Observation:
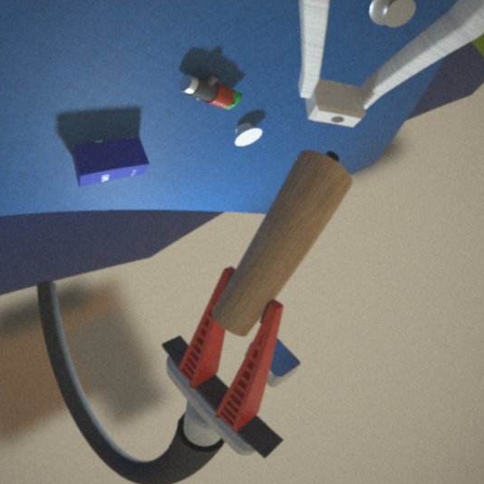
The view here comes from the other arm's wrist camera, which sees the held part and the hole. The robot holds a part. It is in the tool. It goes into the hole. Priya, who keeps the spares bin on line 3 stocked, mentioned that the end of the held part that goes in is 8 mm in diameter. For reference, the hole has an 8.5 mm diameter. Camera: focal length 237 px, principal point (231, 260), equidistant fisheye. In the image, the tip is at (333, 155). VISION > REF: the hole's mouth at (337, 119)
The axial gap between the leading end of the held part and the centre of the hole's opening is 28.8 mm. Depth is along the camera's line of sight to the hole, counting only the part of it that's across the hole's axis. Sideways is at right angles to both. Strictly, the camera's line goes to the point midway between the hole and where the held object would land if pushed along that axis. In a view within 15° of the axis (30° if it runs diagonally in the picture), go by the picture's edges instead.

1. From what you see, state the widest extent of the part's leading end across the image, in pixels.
15

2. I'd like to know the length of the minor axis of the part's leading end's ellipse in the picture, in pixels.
6

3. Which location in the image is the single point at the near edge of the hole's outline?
(337, 116)

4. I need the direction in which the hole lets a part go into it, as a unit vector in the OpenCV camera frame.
[0.00, -1.00, -0.06]

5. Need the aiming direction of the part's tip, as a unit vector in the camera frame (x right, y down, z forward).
[0.52, -0.84, -0.12]

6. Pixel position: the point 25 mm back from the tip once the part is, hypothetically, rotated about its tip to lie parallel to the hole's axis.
(336, 200)

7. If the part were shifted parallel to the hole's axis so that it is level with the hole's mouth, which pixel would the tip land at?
(327, 110)

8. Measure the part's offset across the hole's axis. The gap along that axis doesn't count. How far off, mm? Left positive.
5 mm

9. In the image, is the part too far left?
Yes

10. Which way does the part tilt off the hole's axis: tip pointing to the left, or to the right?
Right

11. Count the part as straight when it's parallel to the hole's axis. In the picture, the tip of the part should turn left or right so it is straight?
left

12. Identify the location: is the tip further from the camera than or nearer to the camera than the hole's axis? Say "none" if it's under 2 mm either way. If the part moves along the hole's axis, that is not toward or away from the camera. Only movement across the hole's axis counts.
Nearer

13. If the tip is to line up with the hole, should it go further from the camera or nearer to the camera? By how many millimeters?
12 mm further
